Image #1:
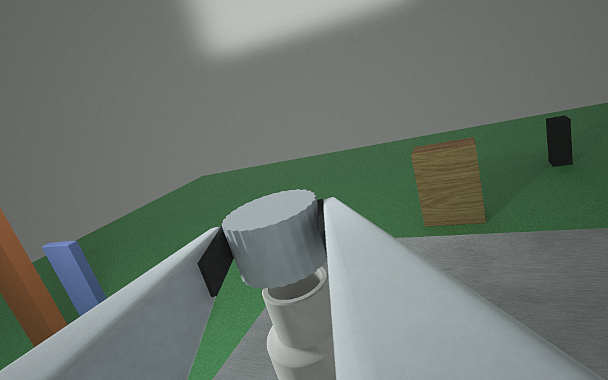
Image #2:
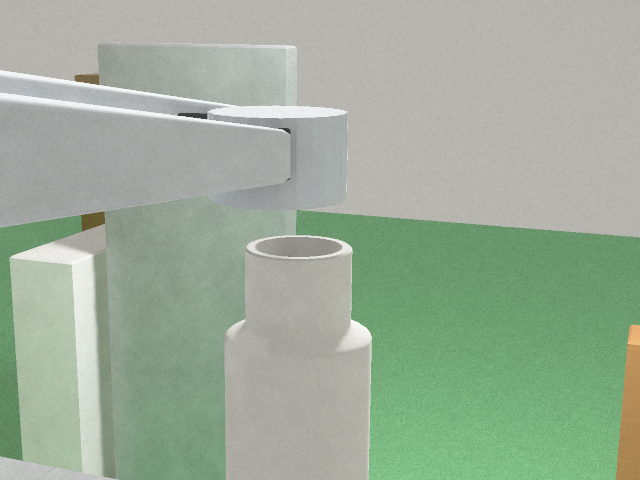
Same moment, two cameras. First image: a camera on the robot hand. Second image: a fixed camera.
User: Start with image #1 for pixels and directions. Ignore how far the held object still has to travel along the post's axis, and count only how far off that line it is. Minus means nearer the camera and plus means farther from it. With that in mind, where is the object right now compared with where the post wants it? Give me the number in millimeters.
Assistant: -4 mm
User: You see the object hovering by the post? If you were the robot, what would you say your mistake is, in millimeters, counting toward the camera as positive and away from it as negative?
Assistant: +4 mm
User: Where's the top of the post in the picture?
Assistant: [294, 281]
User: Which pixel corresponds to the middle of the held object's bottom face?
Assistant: [285, 260]
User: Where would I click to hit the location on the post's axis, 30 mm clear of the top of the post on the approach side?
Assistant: [268, 201]
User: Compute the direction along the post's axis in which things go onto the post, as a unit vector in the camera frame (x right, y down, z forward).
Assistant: [0.27, 0.92, 0.27]
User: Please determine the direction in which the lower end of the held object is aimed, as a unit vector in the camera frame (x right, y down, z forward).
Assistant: [0.27, 0.92, 0.27]
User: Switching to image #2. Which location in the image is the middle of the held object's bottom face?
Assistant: [278, 197]
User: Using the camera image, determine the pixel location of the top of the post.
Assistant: [298, 246]
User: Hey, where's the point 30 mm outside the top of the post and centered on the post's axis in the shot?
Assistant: [299, 108]
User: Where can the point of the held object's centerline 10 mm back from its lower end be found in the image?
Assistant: [278, 151]
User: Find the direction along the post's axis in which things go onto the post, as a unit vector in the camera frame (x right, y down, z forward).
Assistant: [-0.01, 0.98, 0.22]
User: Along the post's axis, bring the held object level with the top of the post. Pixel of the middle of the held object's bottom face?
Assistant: [278, 247]
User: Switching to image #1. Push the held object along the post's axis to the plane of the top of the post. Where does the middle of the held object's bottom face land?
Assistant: [295, 288]
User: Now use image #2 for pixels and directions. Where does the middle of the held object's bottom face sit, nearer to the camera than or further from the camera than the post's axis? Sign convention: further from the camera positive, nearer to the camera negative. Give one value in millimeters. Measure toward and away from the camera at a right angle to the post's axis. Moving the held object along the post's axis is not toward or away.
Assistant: -1
